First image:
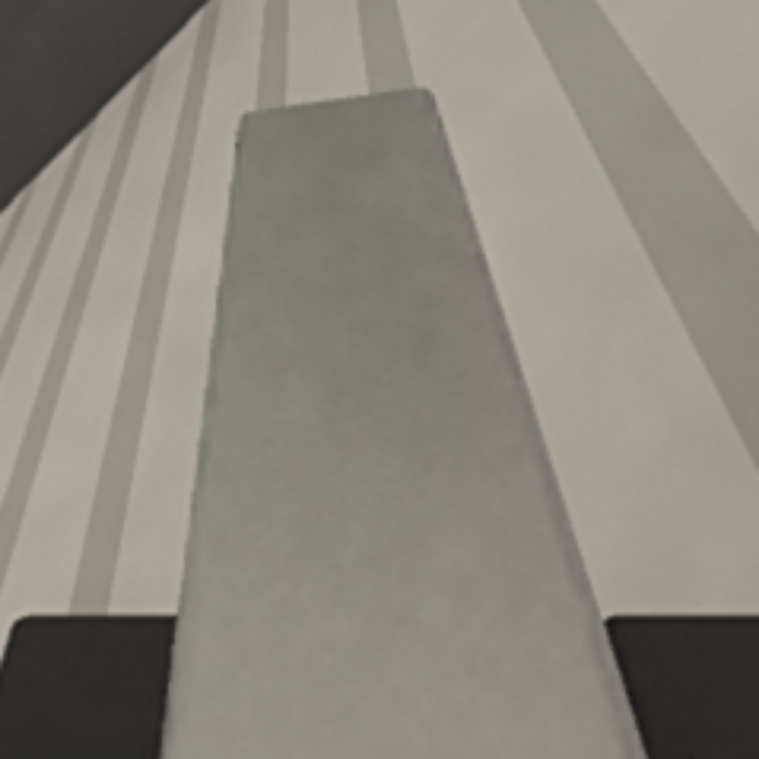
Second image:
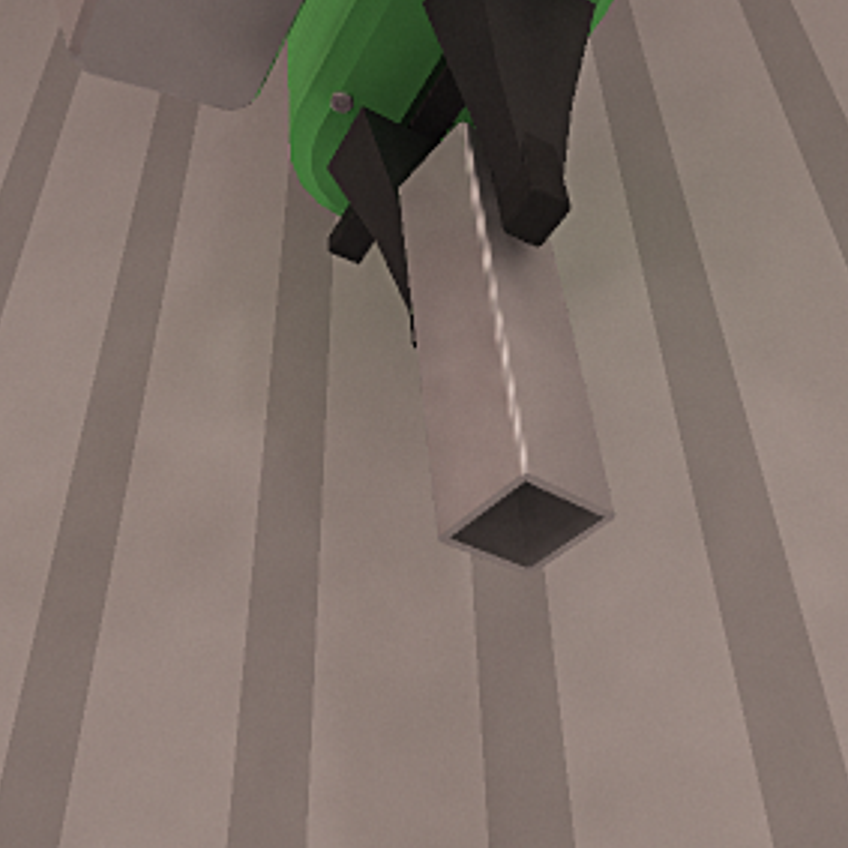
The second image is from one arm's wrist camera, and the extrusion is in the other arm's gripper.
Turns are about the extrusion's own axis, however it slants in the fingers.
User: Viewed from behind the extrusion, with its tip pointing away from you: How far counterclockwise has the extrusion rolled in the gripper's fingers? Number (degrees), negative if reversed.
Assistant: 9

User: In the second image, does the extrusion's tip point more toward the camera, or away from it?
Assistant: Toward
